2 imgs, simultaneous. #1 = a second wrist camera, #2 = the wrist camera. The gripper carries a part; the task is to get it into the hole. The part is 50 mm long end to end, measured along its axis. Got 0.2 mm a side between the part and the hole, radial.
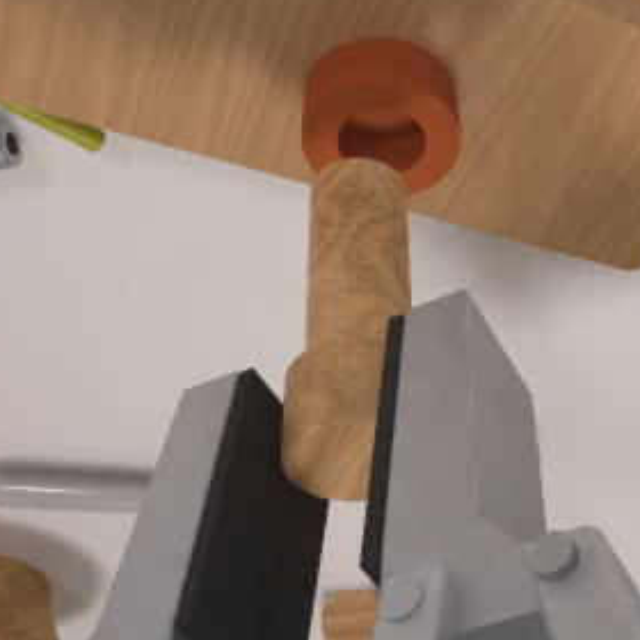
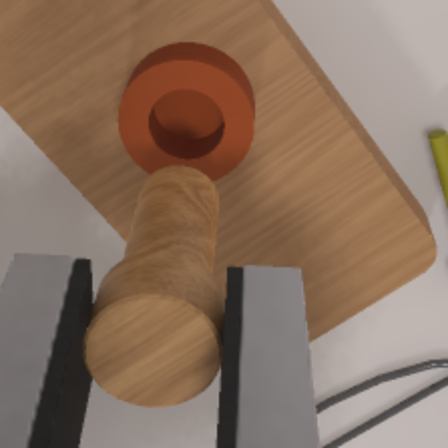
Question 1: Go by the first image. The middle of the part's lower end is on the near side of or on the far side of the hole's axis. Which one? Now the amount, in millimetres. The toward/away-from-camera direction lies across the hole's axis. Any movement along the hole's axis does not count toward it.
Near side, 7 mm

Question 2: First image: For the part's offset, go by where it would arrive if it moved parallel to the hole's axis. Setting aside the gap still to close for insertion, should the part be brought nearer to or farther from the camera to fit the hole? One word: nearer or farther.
farther

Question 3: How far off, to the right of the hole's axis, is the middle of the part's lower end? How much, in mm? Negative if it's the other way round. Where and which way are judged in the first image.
-4
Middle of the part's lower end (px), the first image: [358, 193]
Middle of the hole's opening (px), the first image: [382, 142]
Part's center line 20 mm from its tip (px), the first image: [359, 289]
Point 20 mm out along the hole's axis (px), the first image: [384, 225]
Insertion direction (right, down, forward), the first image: [-0.14, -0.75, 0.64]
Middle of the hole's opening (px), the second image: [186, 124]
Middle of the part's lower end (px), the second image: [179, 201]
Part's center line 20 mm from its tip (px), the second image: [170, 253]
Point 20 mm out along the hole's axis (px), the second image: [179, 165]
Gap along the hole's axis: 19 mm
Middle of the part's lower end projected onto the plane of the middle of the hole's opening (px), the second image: [186, 160]
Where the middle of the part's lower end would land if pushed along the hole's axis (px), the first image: [358, 112]

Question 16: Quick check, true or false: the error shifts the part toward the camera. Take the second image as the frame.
False

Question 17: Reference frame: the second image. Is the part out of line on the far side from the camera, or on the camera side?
On the far side from the camera, 8 mm.
